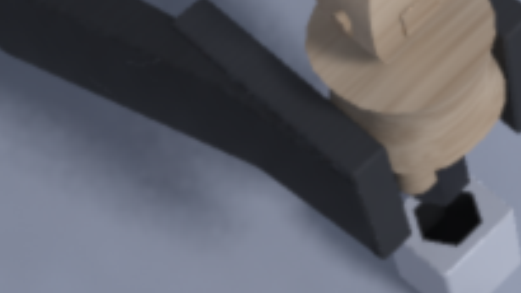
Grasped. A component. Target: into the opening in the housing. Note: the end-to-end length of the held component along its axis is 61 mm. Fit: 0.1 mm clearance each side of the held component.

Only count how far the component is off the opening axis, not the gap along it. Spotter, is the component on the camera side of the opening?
No
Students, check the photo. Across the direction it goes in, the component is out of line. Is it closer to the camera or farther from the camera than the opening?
Farther
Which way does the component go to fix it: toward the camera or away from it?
Toward the camera, 1.2 mm.
